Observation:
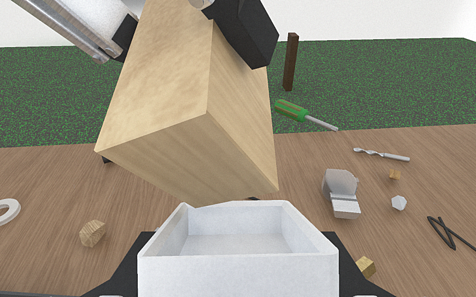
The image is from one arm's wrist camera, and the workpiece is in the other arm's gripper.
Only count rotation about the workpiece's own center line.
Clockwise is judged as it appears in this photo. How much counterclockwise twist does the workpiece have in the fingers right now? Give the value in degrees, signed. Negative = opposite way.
-11.2
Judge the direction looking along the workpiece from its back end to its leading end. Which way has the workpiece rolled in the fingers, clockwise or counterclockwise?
Counterclockwise
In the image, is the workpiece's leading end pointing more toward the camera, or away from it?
Toward
